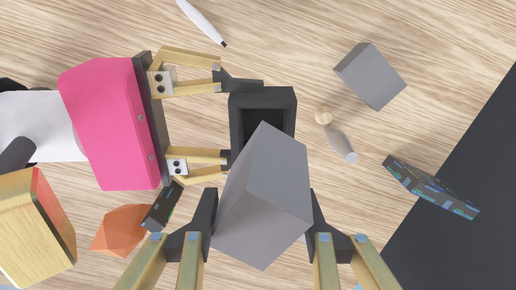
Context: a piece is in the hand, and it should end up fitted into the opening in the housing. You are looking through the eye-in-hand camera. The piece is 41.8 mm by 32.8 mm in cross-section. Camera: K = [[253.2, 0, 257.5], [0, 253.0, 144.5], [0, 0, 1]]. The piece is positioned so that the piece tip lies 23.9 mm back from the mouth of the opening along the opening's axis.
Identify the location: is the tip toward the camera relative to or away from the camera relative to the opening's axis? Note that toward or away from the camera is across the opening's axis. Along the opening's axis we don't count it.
away
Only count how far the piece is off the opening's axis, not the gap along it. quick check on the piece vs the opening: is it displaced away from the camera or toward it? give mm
away from the camera, 2 mm
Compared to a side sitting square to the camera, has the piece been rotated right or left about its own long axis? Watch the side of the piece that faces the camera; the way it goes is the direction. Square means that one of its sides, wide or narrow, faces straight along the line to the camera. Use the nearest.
right
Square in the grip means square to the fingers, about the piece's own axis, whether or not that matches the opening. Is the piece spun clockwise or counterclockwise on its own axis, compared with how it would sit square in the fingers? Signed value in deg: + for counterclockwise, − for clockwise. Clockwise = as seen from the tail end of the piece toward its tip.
-30.0
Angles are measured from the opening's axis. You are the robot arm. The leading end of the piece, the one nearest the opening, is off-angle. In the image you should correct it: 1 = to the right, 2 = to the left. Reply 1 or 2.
2
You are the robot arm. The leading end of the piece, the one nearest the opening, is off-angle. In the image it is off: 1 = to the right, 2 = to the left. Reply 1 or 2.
1
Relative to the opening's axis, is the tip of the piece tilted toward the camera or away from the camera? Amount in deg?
1.6° away
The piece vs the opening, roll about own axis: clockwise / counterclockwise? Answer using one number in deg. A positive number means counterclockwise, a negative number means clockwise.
-29.9
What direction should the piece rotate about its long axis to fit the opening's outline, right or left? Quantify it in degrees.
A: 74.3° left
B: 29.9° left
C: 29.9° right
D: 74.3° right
B
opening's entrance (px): (263, 136)
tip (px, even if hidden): (267, 155)
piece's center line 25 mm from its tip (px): (263, 178)
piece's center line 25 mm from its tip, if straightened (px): (268, 179)
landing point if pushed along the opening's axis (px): (266, 137)
